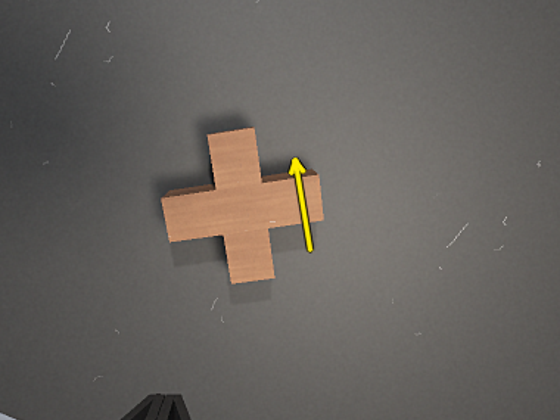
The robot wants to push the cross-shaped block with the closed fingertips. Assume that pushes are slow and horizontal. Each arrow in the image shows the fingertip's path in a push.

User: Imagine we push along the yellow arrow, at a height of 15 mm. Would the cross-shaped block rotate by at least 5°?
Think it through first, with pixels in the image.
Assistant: The push goes from [310, 249] to [295, 160].
In the image, it goes mostly up.
The center of mass is at [242, 204].
The push's line passes right of the center of mass.
Pushing up, right of the center of mass, turns it counterclockwise.
Answer: Yes.
